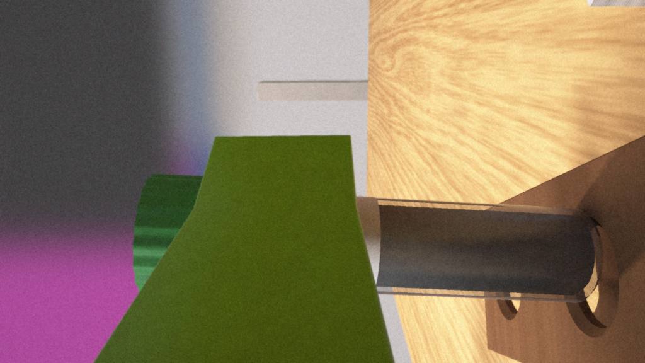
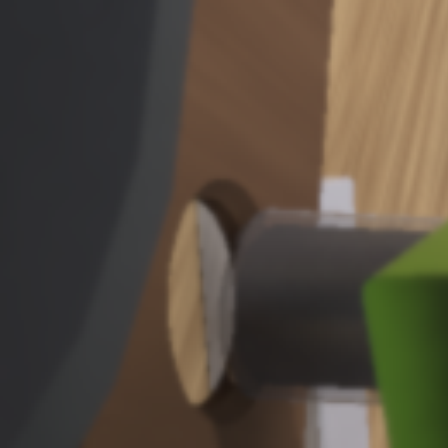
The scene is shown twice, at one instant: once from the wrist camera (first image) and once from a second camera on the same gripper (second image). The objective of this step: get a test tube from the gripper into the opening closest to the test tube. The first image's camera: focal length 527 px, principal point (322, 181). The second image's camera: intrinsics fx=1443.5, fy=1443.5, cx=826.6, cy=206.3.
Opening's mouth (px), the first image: (586, 275)
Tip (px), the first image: (578, 255)
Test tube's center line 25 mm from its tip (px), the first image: (445, 248)
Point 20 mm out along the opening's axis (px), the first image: (476, 275)
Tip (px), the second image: (254, 302)
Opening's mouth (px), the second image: (227, 301)
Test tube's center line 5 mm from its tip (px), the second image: (309, 305)
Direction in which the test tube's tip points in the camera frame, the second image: [-1.00, -0.05, 0.00]
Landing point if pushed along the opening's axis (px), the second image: (245, 303)
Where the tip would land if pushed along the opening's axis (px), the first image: (583, 255)

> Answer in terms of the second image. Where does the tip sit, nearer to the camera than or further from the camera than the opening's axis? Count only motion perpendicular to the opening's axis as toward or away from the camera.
Further

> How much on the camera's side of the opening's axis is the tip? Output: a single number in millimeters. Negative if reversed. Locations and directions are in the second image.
-3.7

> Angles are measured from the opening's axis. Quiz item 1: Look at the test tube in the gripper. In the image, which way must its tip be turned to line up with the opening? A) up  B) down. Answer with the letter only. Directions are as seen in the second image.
B

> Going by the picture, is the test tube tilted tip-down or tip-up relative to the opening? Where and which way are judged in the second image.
tip-up

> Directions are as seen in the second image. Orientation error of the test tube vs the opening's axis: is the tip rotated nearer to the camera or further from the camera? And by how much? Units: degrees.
Nearer, 2°

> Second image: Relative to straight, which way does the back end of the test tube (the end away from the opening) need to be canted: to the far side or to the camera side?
Camera side
